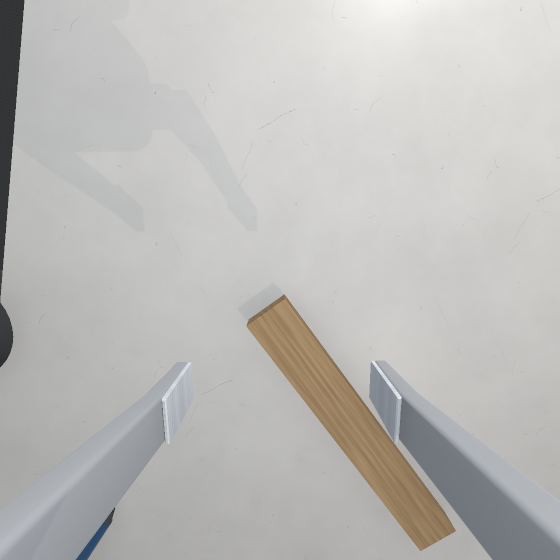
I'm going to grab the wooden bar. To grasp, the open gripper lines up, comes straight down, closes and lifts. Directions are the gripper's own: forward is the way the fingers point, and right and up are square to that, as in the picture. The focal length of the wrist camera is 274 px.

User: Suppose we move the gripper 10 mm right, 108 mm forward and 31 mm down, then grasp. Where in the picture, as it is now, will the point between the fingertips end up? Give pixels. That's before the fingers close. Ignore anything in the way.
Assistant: (293, 346)

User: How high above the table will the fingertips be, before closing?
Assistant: 9 mm

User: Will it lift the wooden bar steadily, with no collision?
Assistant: No
